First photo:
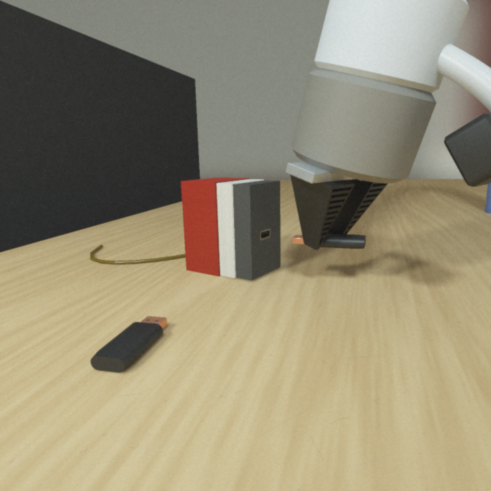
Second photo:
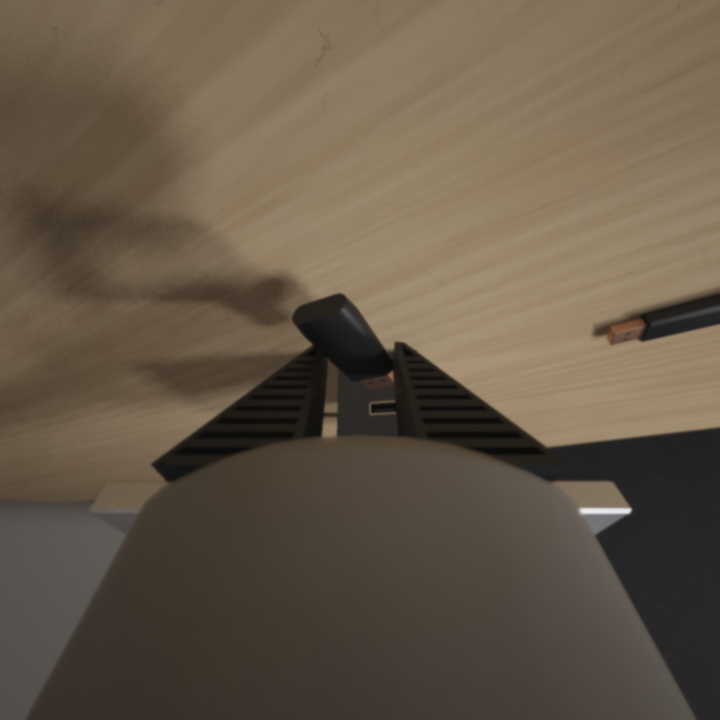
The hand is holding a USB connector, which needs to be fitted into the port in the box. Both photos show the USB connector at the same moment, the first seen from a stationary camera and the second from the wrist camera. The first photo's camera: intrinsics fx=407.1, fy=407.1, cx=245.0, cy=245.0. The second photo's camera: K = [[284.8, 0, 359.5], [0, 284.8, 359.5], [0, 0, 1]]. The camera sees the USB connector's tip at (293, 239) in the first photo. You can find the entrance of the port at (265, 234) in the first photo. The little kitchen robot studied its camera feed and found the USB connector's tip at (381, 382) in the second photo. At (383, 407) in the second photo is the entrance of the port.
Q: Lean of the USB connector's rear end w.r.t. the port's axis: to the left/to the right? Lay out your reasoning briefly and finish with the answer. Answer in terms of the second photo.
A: Tip at (381, 382)
50 mm back along its center line: (318, 309)
If it were straight, that would be at (367, 297)
The difference has a component of 50.6 px to the left
At about 3.73 px/mm, that's 50.6 / 3.73 = 13.6 mm
Its rear end leans asin(13.6 / 50) = 16° that way, so its tip points to the right
So: Left
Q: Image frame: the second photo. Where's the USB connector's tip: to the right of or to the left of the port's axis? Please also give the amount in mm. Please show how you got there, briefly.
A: Tip at (381, 382), port at (383, 407)
Gap along the axis ≈ 25.3 mm
Pushed straight in, it lands at (385, 405)
Its miss has a component of 2.4 px to the right
Scale that way ≈ 2.06 px/mm
Offset = 2.4 / 2.06 = 1.2 mm
So: 1.2 mm right
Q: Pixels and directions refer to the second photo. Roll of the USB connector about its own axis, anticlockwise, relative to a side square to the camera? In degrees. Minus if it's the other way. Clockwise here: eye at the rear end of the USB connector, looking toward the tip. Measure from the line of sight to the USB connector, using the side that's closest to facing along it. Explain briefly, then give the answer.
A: Across its tip, its midline runs from (368, 385) to (395, 379)
Square to the camera, that would run from (370, 392) to (392, 373)
So it's rolled about 34° clockwise
So: -34
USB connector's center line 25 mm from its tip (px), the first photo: (328, 240)
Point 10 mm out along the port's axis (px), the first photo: (276, 235)
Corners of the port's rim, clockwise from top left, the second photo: (370, 403), (396, 402), (397, 411), (371, 413)
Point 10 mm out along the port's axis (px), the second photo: (382, 399)
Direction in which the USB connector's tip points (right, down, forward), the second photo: [0.41, 0.46, 0.79]
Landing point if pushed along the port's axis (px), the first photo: (264, 235)
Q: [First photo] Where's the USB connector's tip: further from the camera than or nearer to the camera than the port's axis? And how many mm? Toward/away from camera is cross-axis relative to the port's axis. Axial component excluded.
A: 0.8 mm nearer
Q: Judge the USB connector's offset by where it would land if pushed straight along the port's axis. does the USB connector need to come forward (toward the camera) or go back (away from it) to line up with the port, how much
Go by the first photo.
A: back, 0.8 mm
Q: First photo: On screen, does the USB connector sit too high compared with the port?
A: No
